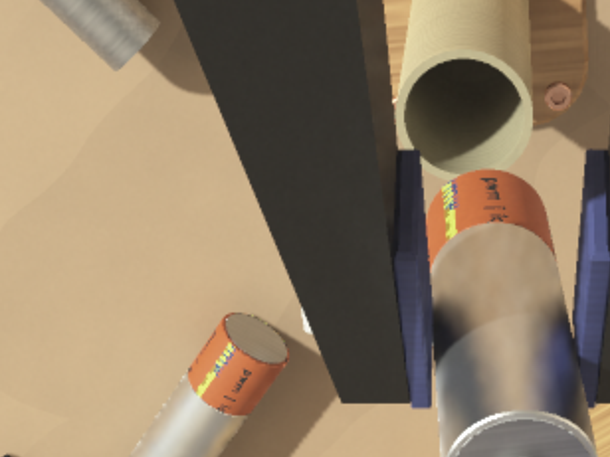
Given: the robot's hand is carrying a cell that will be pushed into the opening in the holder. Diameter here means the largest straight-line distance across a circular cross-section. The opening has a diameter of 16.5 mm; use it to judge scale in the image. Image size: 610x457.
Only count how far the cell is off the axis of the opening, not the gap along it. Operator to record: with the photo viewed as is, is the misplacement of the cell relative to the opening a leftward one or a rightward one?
Rightward
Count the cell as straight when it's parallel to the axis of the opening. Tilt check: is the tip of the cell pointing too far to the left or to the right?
left
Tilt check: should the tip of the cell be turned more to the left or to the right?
right
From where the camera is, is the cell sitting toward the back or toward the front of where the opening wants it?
front
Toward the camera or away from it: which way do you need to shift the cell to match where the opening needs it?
Away
